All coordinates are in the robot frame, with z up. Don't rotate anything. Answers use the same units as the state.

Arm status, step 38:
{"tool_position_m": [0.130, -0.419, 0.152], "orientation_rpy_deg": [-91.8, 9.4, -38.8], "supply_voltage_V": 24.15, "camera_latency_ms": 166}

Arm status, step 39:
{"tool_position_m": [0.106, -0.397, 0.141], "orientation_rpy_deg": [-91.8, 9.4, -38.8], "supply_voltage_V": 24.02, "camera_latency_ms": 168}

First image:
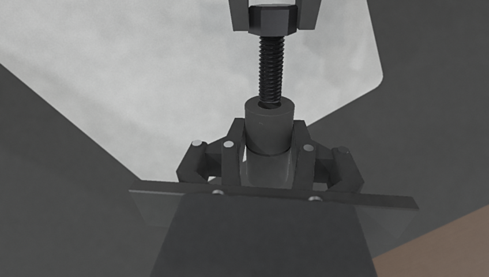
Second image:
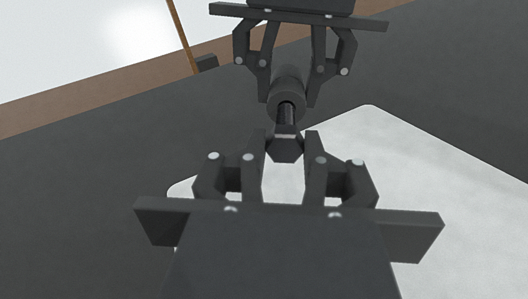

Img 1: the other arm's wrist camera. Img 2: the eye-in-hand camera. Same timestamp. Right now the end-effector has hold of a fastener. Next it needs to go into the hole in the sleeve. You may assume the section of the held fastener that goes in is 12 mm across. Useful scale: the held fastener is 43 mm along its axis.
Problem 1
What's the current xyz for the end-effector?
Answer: [0.106, -0.397, 0.141]

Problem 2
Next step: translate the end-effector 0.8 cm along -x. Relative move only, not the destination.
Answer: [-0.008, 0.000, 0.000]

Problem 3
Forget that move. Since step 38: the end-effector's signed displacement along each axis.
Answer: [-0.024, 0.022, -0.011]
